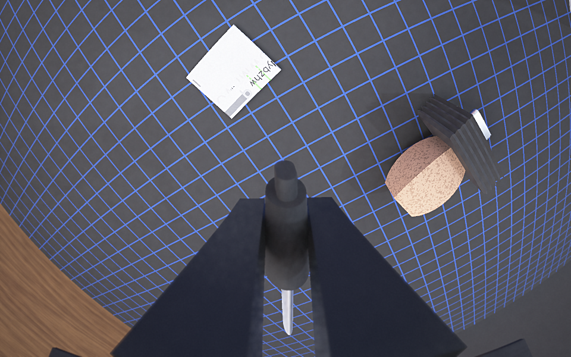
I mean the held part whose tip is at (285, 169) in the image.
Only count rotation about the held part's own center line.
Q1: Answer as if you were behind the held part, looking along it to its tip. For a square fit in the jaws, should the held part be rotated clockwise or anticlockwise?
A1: Anticlockwise
